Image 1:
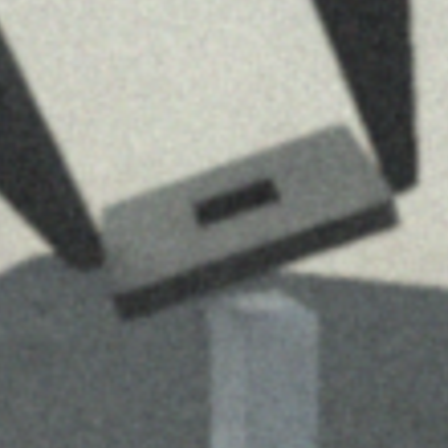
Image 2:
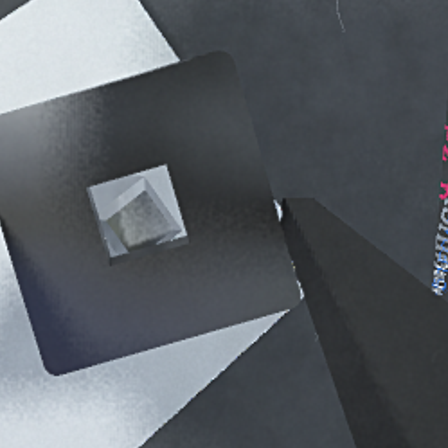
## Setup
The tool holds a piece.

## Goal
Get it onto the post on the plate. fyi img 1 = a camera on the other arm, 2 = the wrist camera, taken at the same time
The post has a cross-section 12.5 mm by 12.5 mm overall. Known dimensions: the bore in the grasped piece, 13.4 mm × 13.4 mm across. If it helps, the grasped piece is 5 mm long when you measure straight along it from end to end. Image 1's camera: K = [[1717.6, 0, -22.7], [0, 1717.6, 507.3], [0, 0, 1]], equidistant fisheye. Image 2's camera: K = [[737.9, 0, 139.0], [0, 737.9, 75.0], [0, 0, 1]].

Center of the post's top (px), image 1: (263, 301)
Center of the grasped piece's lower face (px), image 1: (245, 229)
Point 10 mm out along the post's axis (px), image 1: (262, 239)
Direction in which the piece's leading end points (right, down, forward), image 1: [0.37, 0.83, 0.41]
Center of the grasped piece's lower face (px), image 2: (137, 208)
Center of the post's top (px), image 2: (140, 225)
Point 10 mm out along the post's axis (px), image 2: (156, 231)
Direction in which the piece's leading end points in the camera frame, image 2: [0.00, -0.06, 1.00]
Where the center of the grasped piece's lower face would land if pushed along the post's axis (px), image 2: (122, 204)
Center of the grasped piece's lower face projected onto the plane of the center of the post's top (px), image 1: (246, 293)
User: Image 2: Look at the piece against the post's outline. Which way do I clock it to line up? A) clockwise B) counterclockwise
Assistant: B
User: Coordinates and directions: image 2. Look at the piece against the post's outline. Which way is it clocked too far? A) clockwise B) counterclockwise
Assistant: A
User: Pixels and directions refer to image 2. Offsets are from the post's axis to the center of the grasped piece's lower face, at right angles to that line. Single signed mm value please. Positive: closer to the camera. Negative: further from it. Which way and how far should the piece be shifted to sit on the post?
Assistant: -4.4
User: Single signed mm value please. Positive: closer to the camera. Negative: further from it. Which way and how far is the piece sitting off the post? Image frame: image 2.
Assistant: 4.4
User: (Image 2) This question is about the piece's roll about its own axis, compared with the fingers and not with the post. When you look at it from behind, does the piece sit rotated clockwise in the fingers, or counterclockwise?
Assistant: counterclockwise
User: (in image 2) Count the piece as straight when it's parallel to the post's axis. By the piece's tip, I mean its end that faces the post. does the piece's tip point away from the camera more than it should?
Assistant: yes
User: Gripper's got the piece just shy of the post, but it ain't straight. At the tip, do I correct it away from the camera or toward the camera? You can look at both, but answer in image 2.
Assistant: Toward
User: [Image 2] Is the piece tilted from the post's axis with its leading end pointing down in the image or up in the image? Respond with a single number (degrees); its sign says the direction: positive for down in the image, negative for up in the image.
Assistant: -14
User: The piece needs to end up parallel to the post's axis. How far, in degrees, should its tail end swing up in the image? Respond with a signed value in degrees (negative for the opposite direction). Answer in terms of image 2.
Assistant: 14
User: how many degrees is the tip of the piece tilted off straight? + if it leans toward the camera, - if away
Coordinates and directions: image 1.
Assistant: -6°
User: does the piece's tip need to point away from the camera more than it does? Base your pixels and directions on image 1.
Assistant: no
